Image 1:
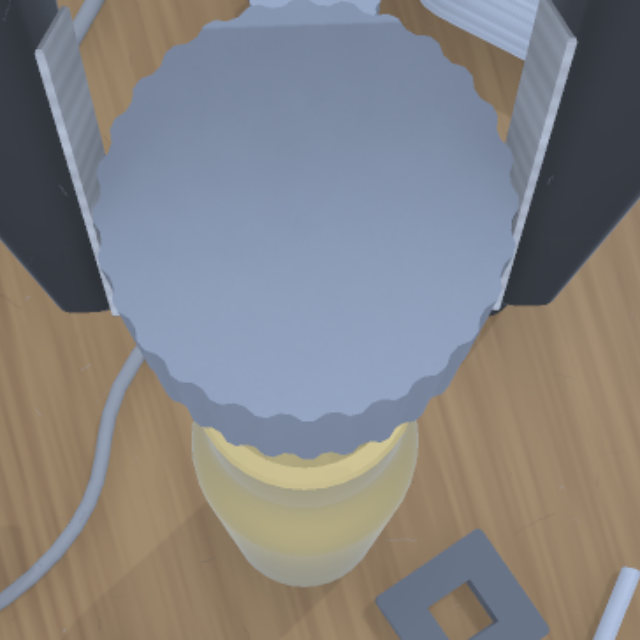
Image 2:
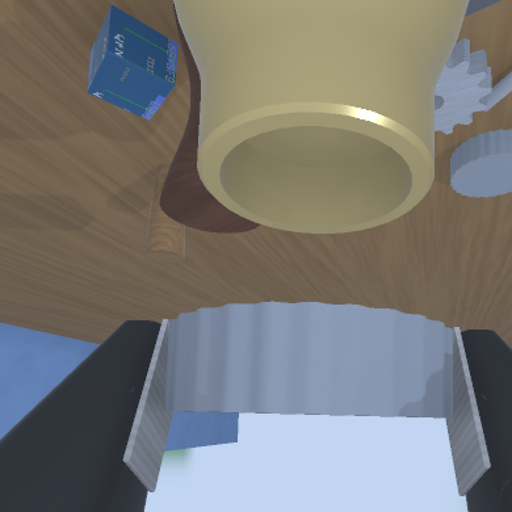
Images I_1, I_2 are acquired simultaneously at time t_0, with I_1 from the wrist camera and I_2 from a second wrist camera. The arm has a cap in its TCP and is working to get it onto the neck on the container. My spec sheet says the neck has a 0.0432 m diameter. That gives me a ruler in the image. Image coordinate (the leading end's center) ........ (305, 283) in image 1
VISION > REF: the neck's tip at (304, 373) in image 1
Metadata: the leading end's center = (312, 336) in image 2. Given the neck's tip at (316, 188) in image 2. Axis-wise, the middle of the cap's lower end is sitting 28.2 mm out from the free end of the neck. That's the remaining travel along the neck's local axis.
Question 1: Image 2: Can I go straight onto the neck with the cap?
Yes. It's lined up and straight, so guide it straight on.
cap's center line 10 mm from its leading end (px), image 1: (304, 233)
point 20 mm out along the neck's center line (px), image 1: (304, 313)
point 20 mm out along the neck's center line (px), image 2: (314, 292)
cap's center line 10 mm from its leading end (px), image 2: (311, 391)
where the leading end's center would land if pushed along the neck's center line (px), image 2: (316, 189)
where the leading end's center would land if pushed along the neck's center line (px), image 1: (304, 376)
